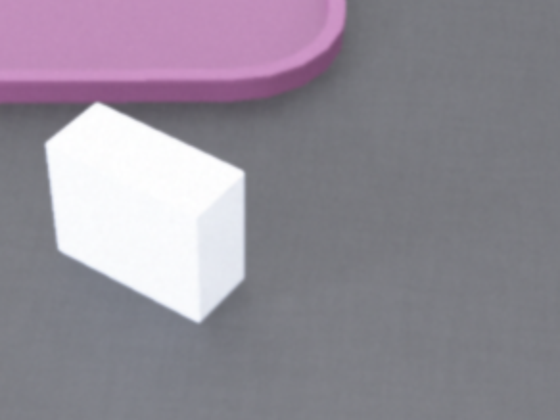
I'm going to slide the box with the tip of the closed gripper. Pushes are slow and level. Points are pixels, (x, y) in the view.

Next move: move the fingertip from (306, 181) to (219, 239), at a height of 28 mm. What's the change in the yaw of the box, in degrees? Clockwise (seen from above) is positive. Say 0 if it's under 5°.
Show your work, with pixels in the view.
In the view, it goes mostly left.
The center of mass is at (147, 212). Projected to the push's height, it's at (147, 206).
The push's line passes below the center of mass.
Pushing left, below the center of mass, turns it clockwise.
Answer: 26
